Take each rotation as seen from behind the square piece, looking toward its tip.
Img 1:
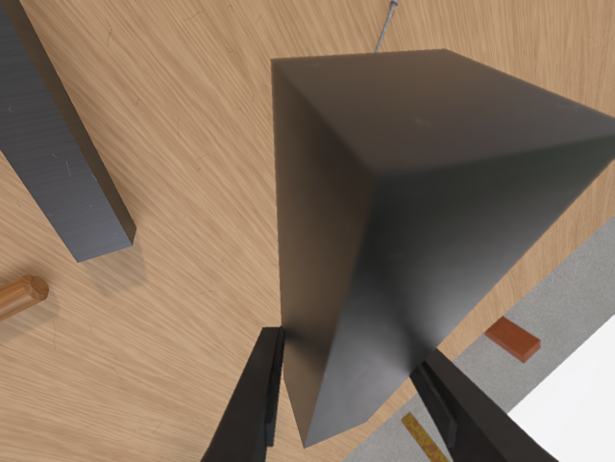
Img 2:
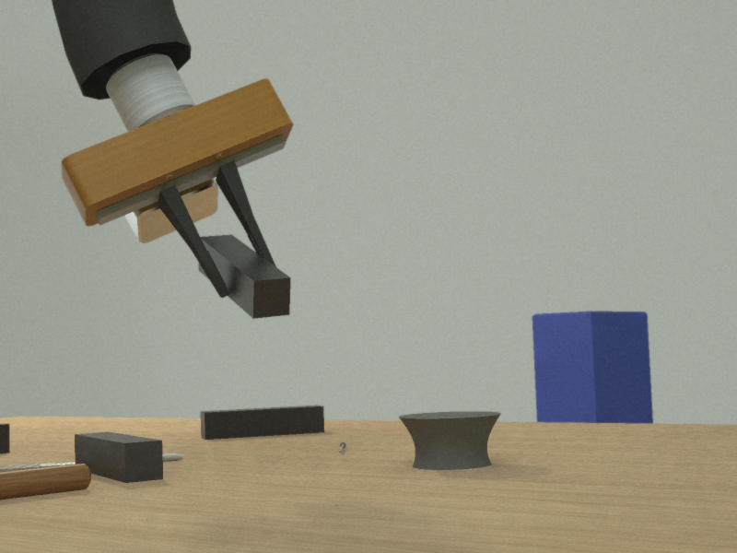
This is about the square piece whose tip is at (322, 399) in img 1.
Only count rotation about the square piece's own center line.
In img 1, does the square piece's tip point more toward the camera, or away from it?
Away
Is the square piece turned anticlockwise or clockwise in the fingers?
Anticlockwise
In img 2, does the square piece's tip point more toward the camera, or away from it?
Toward
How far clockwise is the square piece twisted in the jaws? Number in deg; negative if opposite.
-19.5
